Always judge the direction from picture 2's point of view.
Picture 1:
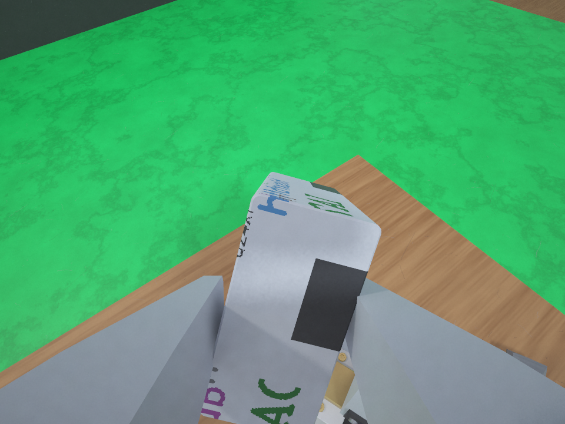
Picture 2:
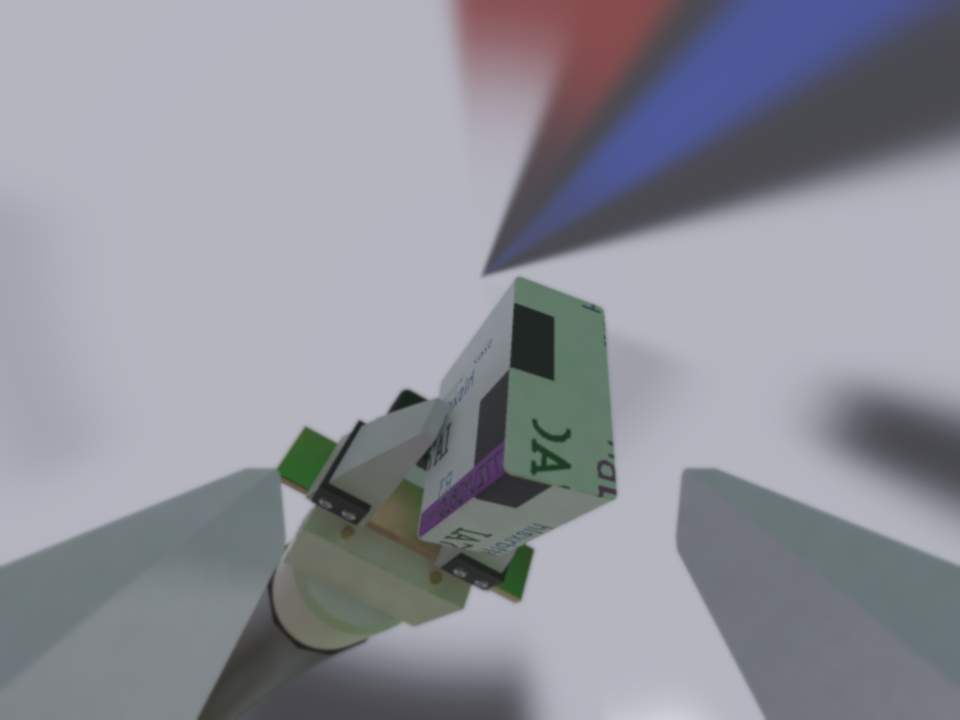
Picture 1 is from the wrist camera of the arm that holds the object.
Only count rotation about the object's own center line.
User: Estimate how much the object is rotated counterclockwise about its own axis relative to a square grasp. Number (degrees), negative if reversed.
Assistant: +15
